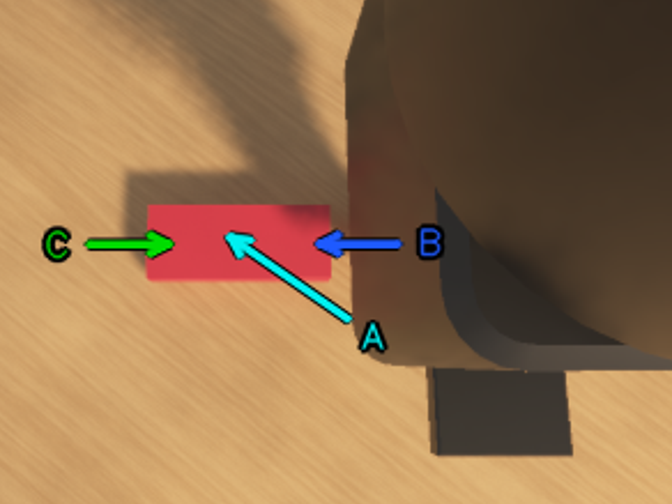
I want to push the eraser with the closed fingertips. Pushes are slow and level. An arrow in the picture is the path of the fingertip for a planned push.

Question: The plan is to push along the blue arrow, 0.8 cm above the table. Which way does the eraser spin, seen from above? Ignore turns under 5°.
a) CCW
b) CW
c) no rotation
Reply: c
